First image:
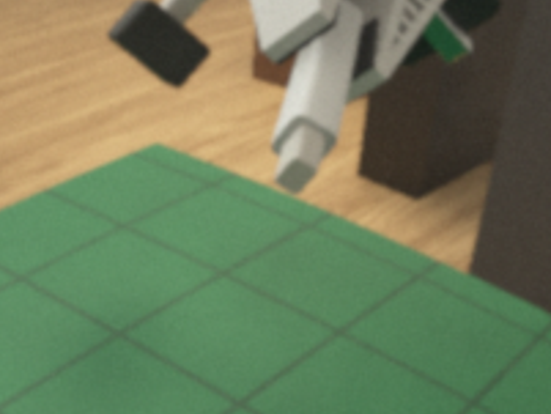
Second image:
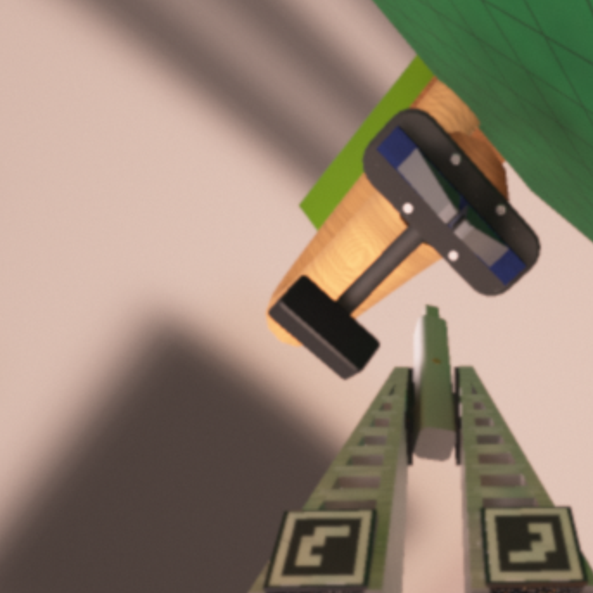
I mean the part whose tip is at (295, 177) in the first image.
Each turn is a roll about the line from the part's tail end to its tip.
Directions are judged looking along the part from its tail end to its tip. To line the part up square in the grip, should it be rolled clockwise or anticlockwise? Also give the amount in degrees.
15° anticlockwise
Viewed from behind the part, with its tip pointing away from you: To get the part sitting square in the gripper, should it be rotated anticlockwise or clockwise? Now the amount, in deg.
15° anticlockwise
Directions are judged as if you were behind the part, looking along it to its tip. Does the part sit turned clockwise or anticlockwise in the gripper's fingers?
Clockwise
